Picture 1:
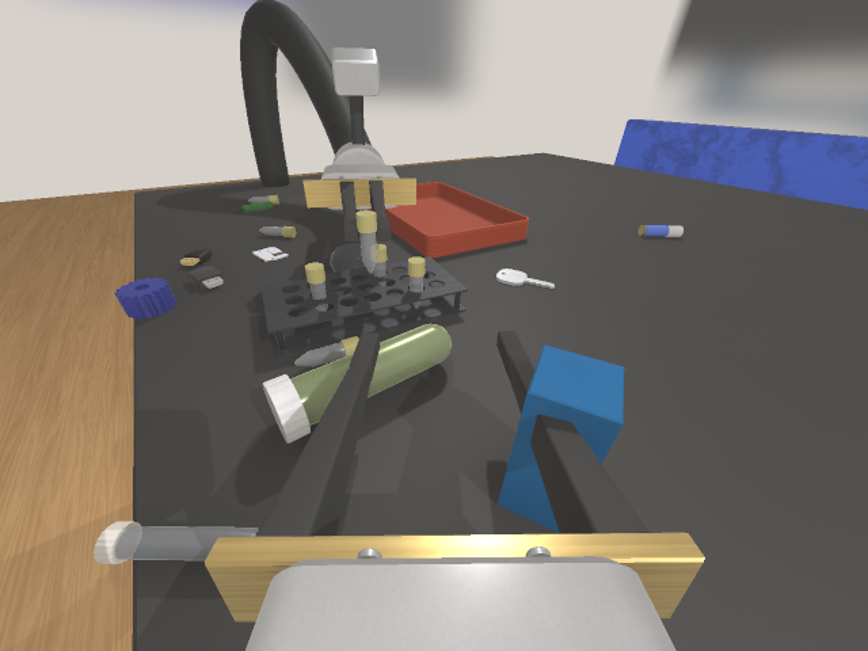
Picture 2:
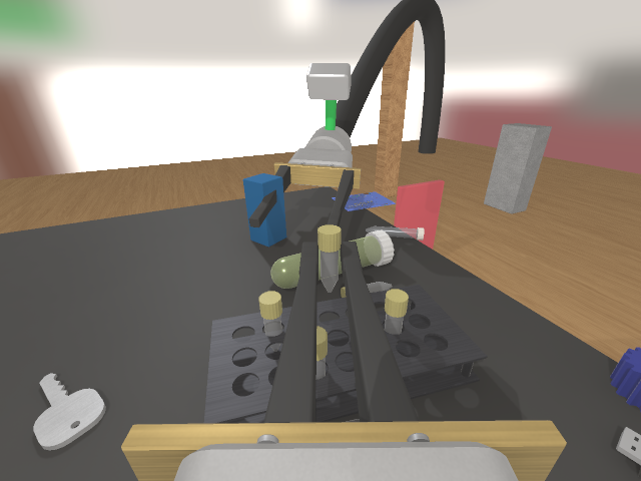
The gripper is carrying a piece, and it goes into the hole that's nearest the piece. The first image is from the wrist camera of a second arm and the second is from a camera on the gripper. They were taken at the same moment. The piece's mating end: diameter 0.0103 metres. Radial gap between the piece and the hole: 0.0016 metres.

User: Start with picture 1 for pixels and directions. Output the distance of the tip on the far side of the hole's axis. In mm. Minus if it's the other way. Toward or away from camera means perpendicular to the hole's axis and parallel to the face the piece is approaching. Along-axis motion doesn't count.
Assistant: -0.8
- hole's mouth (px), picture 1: (372, 296)
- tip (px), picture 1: (370, 272)
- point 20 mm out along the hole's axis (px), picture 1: (370, 272)
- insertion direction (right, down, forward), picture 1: [-0.02, 0.82, 0.58]
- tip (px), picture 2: (329, 291)
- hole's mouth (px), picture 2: (329, 317)
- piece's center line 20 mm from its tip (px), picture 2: (329, 263)
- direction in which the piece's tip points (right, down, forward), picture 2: [0.01, 0.89, 0.45]
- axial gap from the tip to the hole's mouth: 20.3 mm
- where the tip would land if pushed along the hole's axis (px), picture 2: (329, 317)
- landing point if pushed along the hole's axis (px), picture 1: (372, 297)
